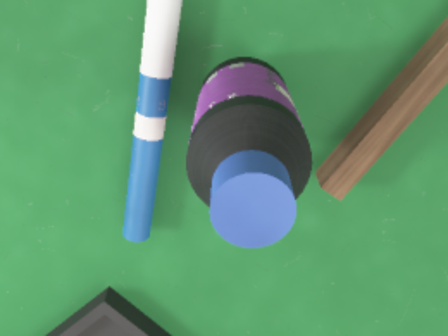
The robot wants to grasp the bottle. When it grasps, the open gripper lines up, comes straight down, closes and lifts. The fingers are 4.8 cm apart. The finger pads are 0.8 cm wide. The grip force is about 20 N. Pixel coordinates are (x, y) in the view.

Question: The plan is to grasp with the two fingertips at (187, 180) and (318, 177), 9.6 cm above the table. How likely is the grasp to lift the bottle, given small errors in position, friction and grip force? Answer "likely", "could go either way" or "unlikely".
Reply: likely
